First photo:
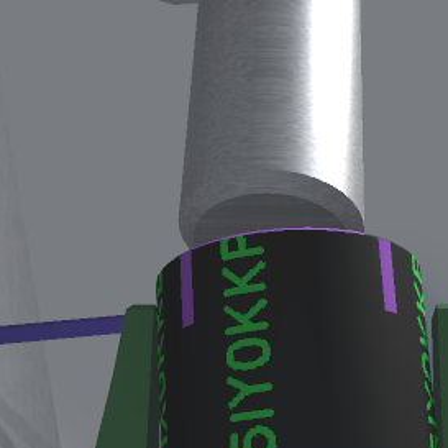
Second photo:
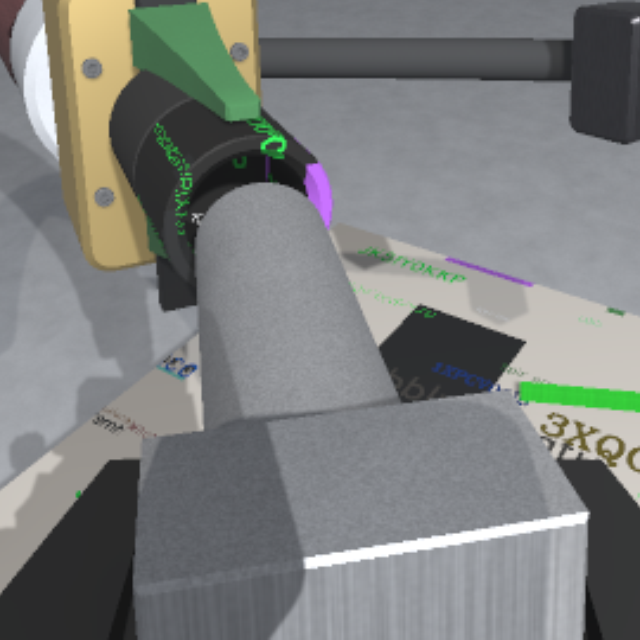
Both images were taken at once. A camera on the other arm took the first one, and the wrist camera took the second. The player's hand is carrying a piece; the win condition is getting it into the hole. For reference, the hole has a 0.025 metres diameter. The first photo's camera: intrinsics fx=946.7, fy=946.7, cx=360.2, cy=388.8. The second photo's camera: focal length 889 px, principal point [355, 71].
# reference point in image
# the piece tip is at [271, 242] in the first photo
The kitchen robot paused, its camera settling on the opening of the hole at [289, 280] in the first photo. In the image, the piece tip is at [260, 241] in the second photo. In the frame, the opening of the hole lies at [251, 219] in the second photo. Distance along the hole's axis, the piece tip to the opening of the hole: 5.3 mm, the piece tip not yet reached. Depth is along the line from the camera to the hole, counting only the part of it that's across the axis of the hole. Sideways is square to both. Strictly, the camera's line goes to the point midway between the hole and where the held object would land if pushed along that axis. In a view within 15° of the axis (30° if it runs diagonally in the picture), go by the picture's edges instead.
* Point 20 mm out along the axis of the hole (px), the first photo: [279, 140]
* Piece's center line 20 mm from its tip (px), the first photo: [275, 126]
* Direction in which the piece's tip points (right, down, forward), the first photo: [0.01, 0.89, -0.46]
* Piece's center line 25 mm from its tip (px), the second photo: [275, 302]
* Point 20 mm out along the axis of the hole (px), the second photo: [288, 267]
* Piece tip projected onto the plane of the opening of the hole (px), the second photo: [252, 229]
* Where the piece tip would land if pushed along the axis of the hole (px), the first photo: [274, 281]

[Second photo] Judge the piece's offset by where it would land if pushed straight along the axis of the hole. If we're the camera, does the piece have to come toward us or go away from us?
toward us

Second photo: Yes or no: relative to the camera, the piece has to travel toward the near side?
Yes

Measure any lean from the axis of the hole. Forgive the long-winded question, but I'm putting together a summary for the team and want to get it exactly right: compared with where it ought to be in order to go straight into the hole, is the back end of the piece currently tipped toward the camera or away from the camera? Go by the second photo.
Toward

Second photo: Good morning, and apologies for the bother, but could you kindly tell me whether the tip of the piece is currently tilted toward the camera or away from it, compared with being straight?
Away

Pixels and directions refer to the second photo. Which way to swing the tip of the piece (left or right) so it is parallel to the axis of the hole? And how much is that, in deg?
9.1 degrees left

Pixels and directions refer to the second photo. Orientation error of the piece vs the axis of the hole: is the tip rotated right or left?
Right

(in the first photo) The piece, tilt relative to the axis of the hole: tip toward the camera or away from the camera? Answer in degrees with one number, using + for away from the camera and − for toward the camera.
-13.2

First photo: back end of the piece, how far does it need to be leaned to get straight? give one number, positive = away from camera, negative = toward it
-13.2°
